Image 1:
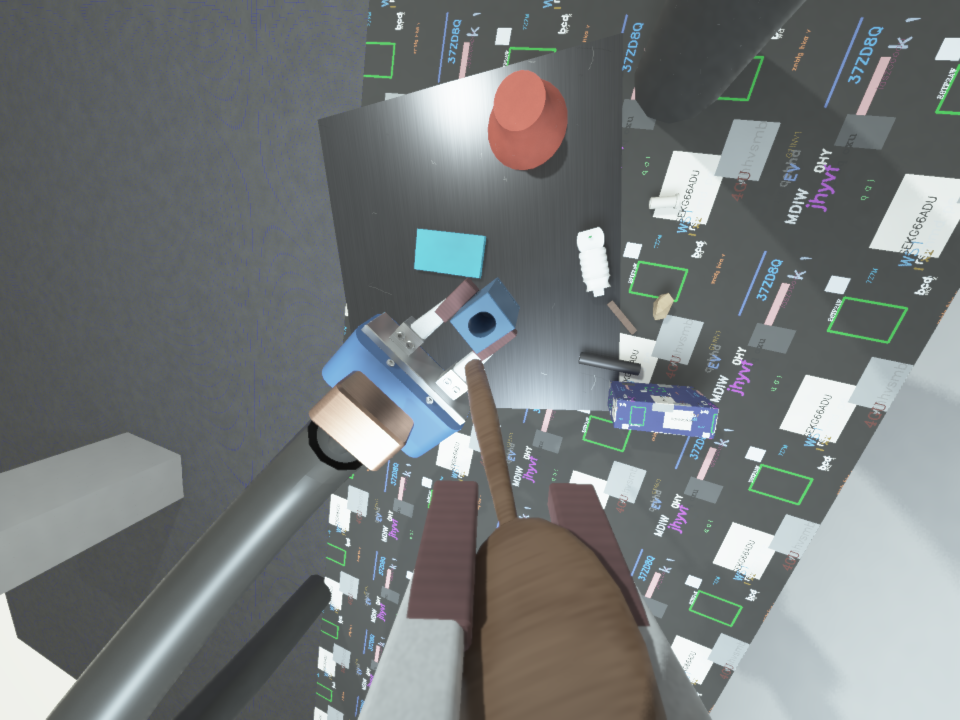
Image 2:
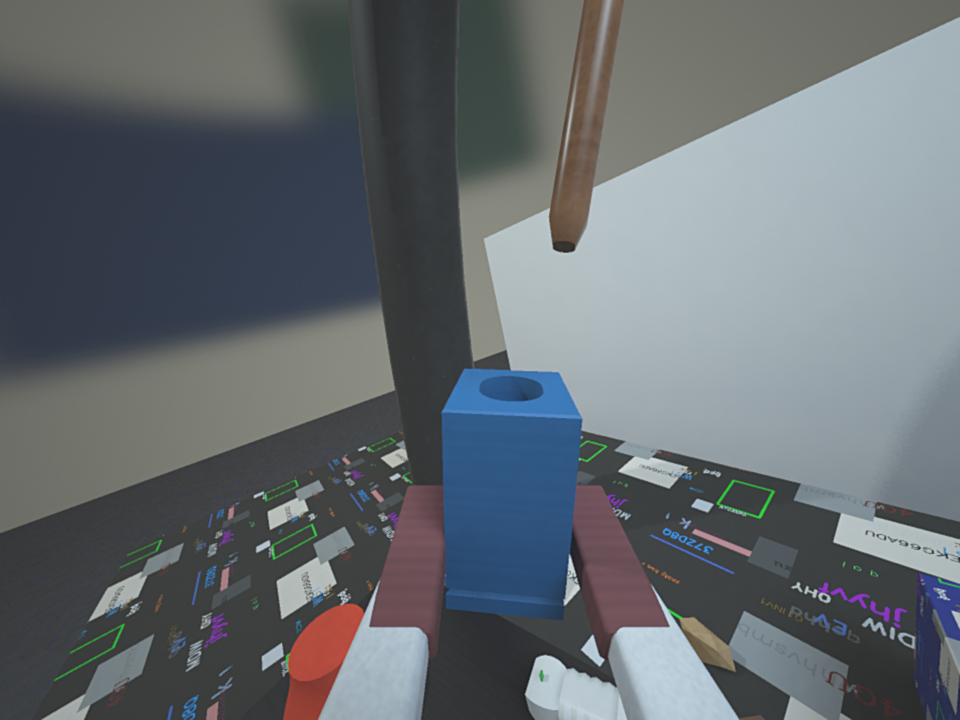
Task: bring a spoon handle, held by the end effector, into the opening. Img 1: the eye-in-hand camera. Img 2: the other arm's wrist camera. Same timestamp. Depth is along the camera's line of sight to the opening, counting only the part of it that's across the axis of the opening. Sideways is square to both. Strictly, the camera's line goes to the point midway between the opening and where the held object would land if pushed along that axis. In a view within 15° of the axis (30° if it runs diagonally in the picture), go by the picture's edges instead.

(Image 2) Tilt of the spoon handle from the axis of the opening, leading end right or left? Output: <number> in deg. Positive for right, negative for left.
-6

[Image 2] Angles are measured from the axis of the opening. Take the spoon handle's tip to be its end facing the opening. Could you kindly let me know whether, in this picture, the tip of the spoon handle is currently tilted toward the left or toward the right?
The tip is tilted toward the left.

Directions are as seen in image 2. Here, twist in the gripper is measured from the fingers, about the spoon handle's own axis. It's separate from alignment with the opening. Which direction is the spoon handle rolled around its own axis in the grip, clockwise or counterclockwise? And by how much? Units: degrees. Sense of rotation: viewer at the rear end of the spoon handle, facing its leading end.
27° counterclockwise

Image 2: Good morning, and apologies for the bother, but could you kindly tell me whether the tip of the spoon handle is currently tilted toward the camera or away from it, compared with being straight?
Toward

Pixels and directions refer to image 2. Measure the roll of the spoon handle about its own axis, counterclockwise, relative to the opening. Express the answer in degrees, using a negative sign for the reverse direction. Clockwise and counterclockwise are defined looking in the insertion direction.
-11

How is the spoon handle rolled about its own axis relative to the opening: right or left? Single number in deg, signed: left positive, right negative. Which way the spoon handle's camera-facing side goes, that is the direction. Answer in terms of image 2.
11

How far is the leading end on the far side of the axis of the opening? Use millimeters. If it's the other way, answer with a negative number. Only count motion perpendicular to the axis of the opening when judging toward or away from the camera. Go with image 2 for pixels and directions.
-5.1

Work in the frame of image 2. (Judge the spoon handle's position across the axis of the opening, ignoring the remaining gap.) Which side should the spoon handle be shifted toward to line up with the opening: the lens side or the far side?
the far side
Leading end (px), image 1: (472, 363)
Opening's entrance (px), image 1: (481, 324)
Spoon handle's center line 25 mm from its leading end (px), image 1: (478, 388)
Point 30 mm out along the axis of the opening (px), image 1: (470, 347)
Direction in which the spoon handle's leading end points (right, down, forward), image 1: [-0.10, -0.37, 0.92]
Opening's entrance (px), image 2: (511, 387)
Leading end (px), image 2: (563, 247)
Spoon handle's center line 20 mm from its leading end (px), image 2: (584, 119)
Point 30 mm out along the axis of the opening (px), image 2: (516, 221)
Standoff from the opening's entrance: 25.3 mm
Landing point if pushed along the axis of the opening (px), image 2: (553, 399)
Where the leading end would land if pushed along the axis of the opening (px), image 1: (482, 342)

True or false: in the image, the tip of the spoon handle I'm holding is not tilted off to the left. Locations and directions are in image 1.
False

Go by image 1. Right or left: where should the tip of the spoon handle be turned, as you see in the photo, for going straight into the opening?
right
